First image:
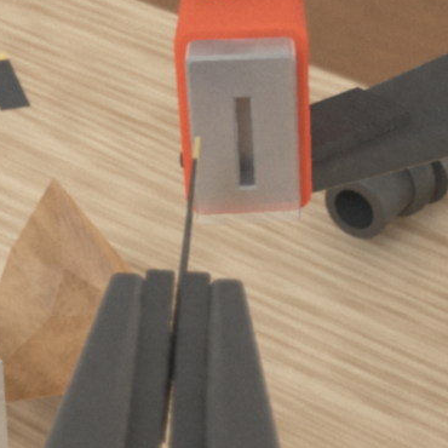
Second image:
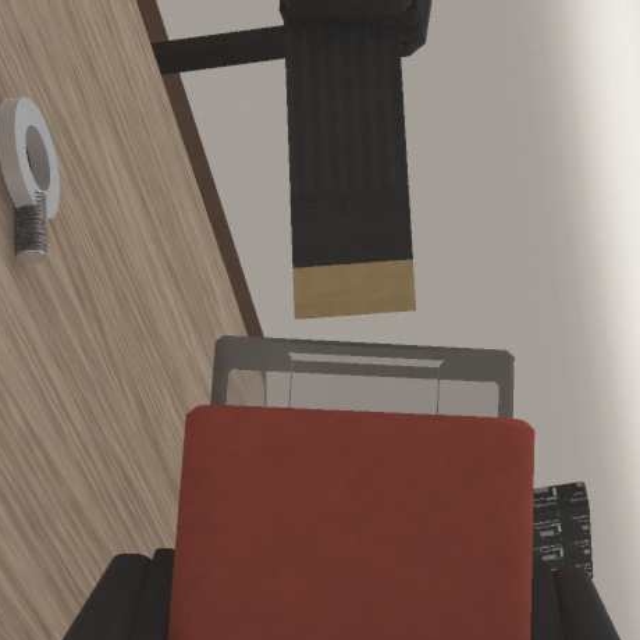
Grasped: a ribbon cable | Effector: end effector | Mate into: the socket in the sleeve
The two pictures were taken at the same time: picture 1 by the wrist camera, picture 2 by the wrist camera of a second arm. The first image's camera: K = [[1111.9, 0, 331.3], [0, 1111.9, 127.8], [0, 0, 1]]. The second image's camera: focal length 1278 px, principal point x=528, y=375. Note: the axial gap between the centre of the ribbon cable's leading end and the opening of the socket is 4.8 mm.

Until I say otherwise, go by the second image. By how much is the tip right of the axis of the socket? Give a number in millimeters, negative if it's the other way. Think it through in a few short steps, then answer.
Tip at x=355, y=314, socket at x=366, y=360
Gap along the axis ≈ 4.8 mm
Pushed straight in, it lands at x=352, y=374
Its miss has a component of 13.3 px left
Scale that way ≈ 13.64 px/mm
Offset = 13.3 / 13.64 = 1.0 mm
Answer: -1.0
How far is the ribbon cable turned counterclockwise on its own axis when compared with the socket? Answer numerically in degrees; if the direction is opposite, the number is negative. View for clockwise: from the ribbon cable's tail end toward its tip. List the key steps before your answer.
Across its tip, its midline runs from x=295, y=318 to x=415, y=309
Matched to the socket, that would run from x=294, y=316 to x=416, y=312
So it's rolled about 8° clockwise
Answer: -8
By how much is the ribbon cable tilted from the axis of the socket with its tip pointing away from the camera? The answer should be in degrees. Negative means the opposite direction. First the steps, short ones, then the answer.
Tip at x=355, y=314
20 mm back along its center line: x=344, y=75
If it were straight, that would be at x=368, y=73
The difference has a component of 3.4 px farther from the camera
At about 5.48 px/mm, that's 3.4 / 5.48 = 0.6 mm
Its tail end leans asin(0.6 / 20) = 2° that way, so its tip points closer to the camera
Answer: -2
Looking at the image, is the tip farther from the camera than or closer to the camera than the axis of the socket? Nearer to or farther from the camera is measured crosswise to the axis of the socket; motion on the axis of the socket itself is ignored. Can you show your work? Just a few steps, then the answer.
The second image: tip at x=355, y=314, socket at x=366, y=360
The first image: tip at x=194, y=174, socket at x=244, y=143
Let g be the gap along the axis, d the offset away from the second image's camera, and s the offset to the right in the second image
s ≈ -1.0 mm
In the second image it looks 3.5 mm out along the axis: 0.97 g - 0.22 d = 3.5
In the first image it looks -5.1 mm across the axis (right is positive): -1.0 d - 0.06 s = -5.1
Solving: g = 4.8 mm, d = 5.2 mm
Answer: farther
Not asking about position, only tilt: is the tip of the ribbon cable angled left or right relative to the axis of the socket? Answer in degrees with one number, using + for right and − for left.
5
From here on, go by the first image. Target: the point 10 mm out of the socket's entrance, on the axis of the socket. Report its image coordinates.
x=244, y=188
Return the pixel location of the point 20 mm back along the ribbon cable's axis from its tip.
x=179, y=299
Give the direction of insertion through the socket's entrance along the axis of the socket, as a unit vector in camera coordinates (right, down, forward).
[-0.07, -0.43, 0.90]
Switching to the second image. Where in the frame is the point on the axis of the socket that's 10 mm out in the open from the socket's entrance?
x=373, y=228
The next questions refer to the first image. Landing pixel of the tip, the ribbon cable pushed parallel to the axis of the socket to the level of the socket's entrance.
x=196, y=154
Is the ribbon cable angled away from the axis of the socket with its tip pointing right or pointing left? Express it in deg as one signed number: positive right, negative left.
1
